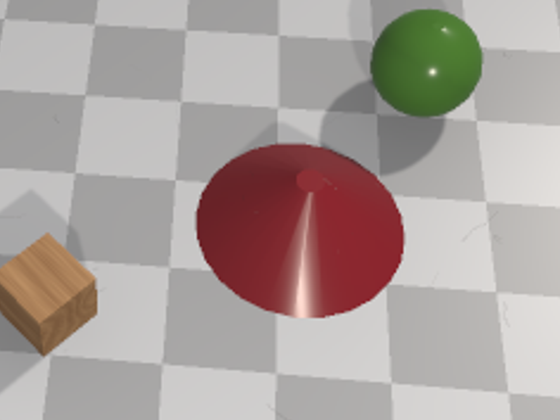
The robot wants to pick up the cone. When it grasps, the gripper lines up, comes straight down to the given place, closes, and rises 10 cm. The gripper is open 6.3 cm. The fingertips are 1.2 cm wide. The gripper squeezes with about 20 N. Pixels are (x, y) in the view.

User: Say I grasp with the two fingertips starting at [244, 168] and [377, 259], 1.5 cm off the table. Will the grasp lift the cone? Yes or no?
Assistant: No
